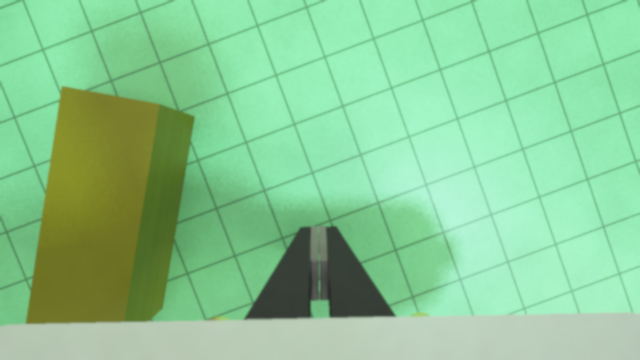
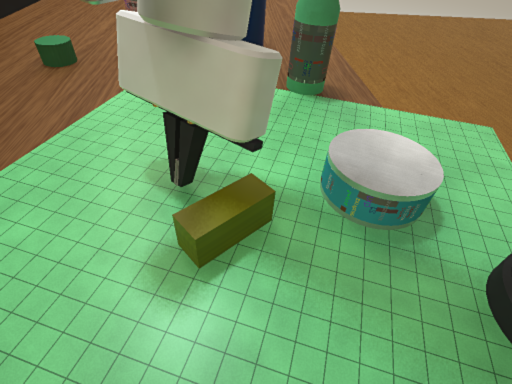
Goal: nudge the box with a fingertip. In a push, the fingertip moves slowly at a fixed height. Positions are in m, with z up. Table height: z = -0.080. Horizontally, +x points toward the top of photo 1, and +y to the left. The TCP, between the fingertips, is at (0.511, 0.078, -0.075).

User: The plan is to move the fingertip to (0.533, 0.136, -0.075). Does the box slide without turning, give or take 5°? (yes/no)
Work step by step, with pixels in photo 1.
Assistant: The push goes from (318, 243) to (134, 172).
In photo 1, it goes mostly left.
The center of mass is at (119, 212). Projected to the push's height, it's at (133, 208).
The push's line passes above the center of mass.
Pushing left, above the center of mass, turns it counterclockwise.
Answer: no

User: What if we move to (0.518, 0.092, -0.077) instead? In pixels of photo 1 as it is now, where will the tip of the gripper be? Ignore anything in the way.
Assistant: (274, 219)
